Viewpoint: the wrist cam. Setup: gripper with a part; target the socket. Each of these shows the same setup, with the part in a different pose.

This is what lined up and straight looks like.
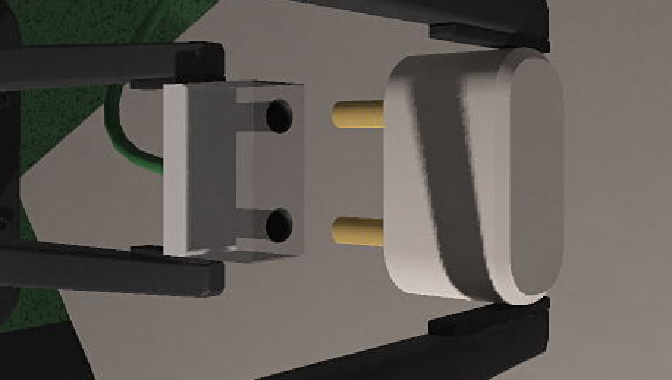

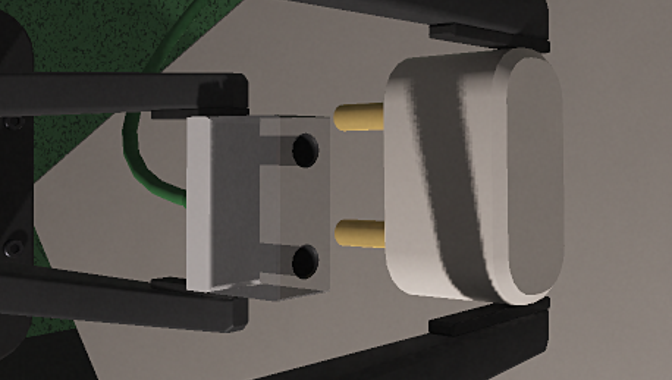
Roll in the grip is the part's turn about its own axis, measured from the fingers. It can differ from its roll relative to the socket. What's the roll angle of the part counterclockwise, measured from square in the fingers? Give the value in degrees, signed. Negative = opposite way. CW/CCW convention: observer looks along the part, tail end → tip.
0
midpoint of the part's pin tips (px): (341, 175)
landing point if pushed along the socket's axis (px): (306, 174)

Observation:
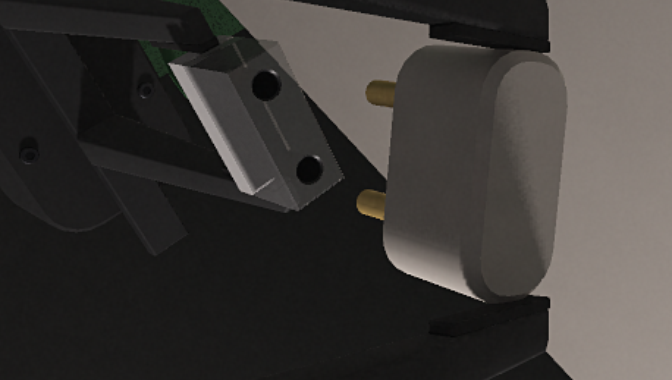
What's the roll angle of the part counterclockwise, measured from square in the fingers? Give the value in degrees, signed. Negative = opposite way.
-1
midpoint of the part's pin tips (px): (370, 146)
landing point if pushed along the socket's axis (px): (298, 130)

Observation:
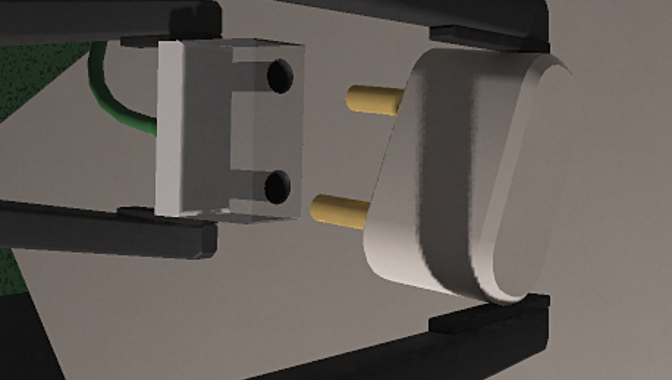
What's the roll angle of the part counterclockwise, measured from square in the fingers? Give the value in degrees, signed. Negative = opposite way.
-19
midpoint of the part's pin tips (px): (335, 151)
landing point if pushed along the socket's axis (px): (277, 148)
